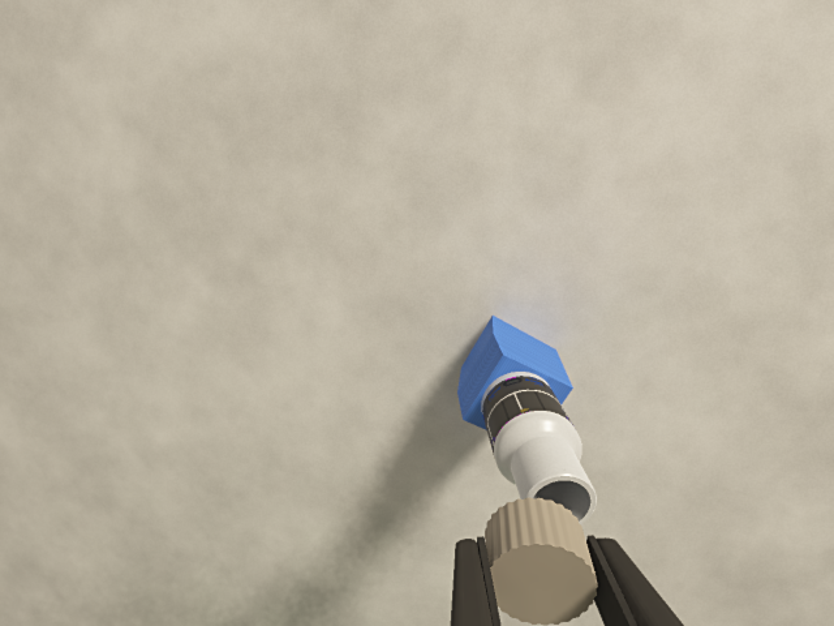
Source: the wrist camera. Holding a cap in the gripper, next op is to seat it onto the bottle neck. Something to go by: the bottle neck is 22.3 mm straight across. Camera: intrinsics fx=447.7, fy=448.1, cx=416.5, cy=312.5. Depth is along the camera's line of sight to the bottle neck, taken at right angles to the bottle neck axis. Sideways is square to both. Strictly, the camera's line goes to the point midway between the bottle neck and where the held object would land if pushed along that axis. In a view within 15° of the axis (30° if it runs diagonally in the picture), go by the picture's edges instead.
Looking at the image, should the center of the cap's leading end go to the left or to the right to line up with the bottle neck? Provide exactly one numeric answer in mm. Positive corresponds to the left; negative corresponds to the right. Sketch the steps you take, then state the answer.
Leading end at (533, 536), bottle neck at (560, 504)
Gap along the axis ≈ 10.0 mm
Pushed straight on, it lands at (525, 510)
Its miss has a component of 35.4 px to the left
Scale that way ≈ 3.29 px/mm
Offset = 35.4 / 3.29 = 10.8 mm
=> -10.8

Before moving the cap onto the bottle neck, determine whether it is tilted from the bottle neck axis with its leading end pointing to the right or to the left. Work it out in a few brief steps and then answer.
Leading end at (533, 536)
10 mm back along its center line: (537, 566)
If it were straight, that would be at (543, 567)
The difference has a component of 4.9 px to the left
At about 3.79 px/mm, that's 4.9 / 3.79 = 1.3 mm
Its rear end leans asin(1.3 / 10) = 7° that way, so its leading end points to the right
=> right

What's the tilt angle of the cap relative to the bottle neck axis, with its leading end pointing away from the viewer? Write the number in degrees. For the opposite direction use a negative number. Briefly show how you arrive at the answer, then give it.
If it were straight, the cap would be seen about 48° from end-on
It's seen about 45° from end-on
Its rear end leans 48 - 45 = 3° toward the viewer, so its leading end points away from the viewer
=> 3
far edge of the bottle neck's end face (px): (569, 530)
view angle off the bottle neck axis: 45 deg
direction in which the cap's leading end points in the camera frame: [0.13, -0.33, 0.94]
